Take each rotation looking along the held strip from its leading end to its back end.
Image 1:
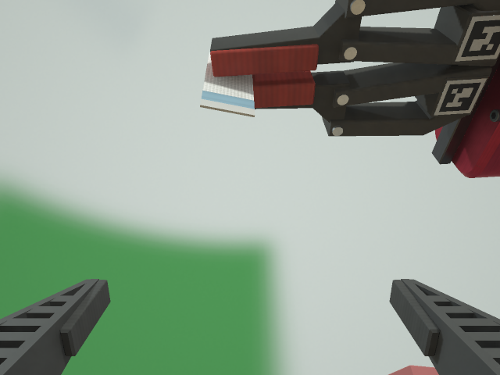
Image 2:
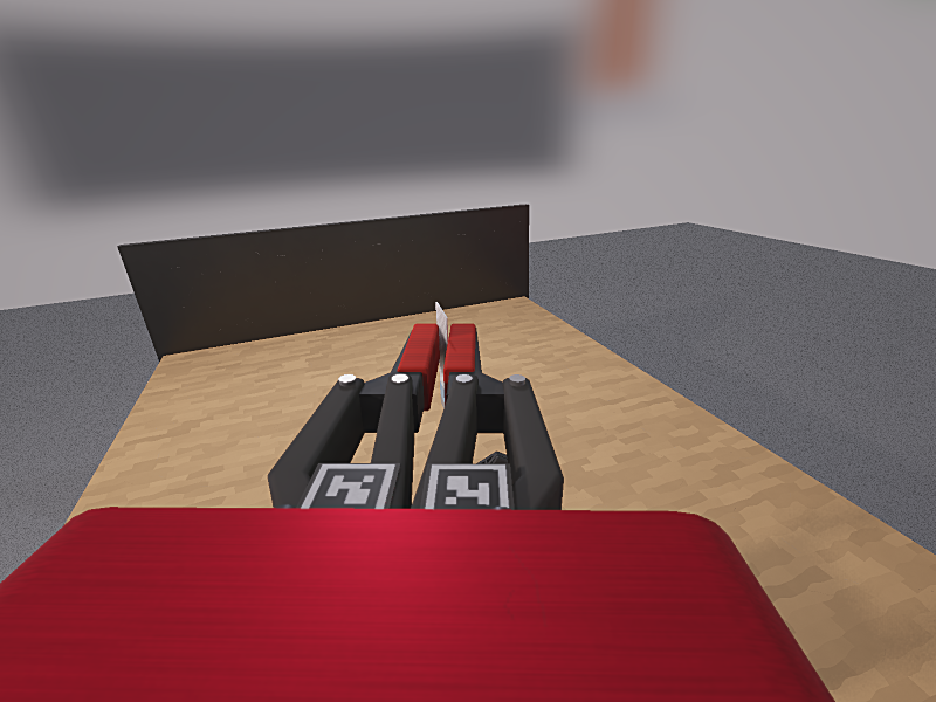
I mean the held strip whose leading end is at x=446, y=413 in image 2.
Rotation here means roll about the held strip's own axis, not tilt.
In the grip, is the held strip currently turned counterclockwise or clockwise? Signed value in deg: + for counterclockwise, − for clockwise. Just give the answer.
-16
